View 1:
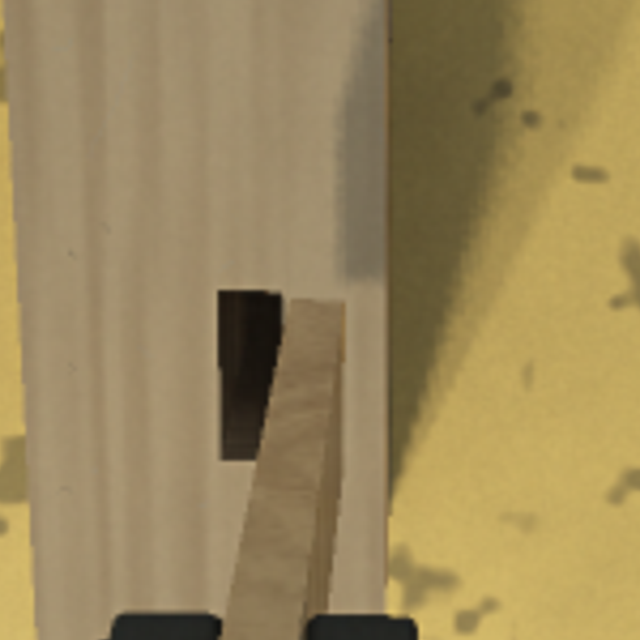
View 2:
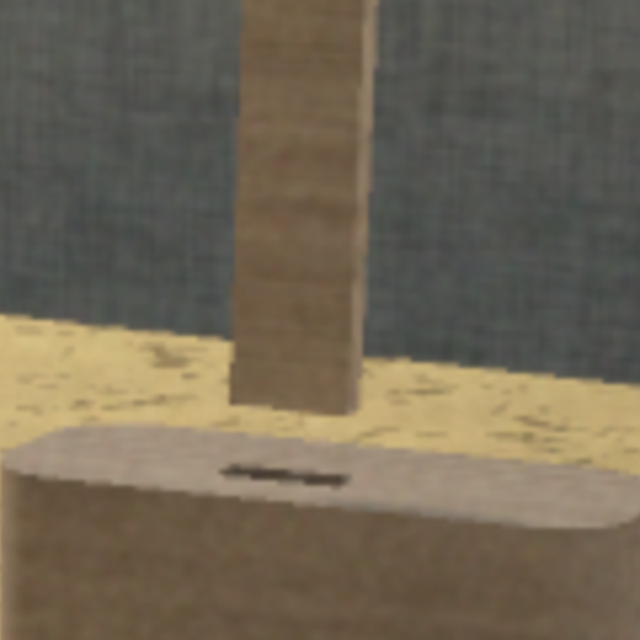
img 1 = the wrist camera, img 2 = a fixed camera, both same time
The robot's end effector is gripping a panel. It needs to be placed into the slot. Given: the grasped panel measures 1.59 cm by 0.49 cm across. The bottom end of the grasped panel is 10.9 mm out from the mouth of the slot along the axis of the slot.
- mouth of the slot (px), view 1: (251, 376)
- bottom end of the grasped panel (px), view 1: (317, 382)
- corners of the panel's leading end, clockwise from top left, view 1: (290, 298), (344, 299), (344, 464), (290, 463)
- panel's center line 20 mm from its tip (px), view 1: (304, 466)
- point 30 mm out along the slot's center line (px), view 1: (227, 502)
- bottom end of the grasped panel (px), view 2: (294, 407)
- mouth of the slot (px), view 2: (284, 476)
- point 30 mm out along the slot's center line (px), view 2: (290, 252)
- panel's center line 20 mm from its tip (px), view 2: (300, 254)
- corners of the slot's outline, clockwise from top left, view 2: (214, 474), (232, 464), (354, 477), (339, 487)
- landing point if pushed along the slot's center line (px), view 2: (292, 490)
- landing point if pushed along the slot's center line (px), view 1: (322, 342)
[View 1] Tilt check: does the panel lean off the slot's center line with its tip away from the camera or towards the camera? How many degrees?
0 degrees
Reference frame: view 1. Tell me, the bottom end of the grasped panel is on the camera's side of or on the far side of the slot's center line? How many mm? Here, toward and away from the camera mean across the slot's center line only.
4.6 mm to the camera's side
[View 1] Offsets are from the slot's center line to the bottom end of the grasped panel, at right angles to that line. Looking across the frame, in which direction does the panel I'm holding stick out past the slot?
To the right.
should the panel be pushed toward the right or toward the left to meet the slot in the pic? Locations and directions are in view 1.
toward the left
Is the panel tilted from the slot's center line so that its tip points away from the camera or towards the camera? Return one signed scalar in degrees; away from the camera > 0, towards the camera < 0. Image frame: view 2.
0
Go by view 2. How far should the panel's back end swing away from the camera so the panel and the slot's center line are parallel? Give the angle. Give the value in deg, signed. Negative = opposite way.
0
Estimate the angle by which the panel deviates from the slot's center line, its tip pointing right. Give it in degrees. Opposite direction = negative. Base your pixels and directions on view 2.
-1
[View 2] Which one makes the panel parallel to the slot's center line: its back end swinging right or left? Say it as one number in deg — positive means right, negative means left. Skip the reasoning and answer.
-1
